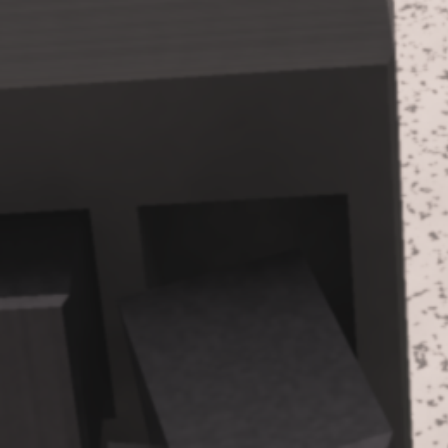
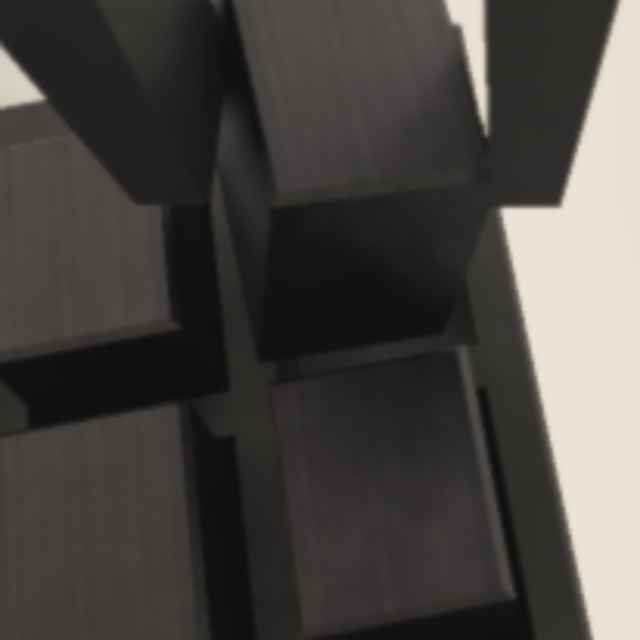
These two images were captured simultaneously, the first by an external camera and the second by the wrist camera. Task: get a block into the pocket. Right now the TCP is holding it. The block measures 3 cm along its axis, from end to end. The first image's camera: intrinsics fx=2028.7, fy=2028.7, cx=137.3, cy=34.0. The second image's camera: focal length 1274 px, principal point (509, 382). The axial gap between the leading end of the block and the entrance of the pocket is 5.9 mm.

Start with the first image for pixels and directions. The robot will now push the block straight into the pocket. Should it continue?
Not yet. Tilt the block's rear end 15 degrees left, pivoting on its leading end. Roll it 5 degrees clockwise, as seen from its rear end. Shift the block 2.6 mm right and 2.3 mm towards the camera. Then push it straight in.
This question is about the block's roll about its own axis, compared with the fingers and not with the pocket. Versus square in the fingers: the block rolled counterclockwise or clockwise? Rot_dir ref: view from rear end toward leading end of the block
Counterclockwise
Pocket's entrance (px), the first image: (251, 308)
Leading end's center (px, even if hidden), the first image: (225, 362)
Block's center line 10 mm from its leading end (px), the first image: (251, 425)
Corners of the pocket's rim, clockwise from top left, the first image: (136, 205), (347, 193), (360, 406), (161, 416)
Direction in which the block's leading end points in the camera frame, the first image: [-0.21, -0.47, 0.86]
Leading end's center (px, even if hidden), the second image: (326, 246)
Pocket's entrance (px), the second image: (360, 252)
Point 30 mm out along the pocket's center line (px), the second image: (303, 77)
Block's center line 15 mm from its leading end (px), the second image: (339, 163)
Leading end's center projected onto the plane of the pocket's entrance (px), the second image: (336, 274)
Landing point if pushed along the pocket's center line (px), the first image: (225, 327)
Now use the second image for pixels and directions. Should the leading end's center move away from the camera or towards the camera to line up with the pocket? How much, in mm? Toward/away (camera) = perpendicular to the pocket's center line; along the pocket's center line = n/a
1.7 mm away
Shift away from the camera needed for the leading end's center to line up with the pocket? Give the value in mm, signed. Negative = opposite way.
+1.7
